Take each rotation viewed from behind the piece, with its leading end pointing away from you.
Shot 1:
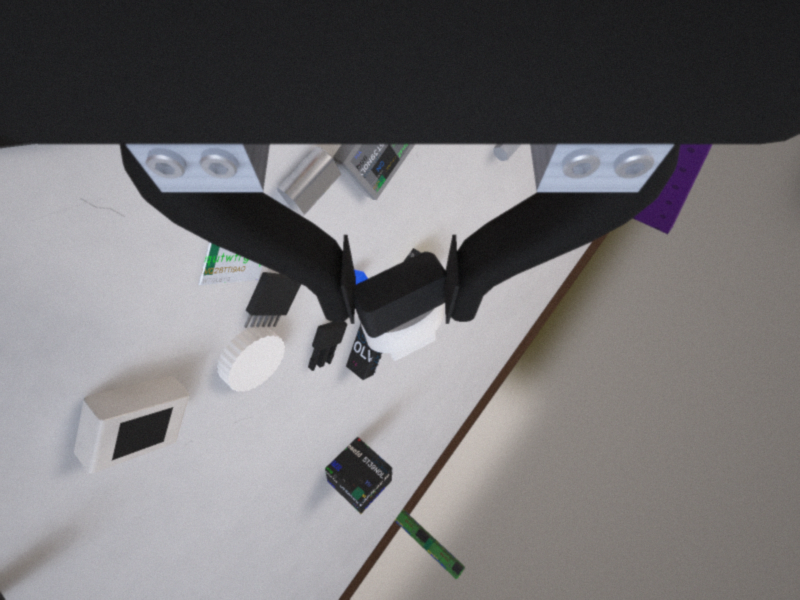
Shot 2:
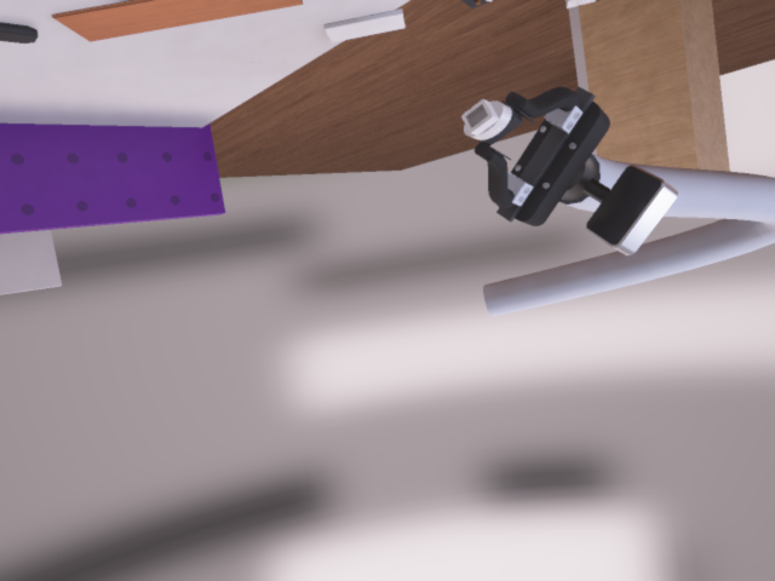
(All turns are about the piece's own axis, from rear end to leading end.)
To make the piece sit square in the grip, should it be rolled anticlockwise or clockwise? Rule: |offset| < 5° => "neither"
Clockwise
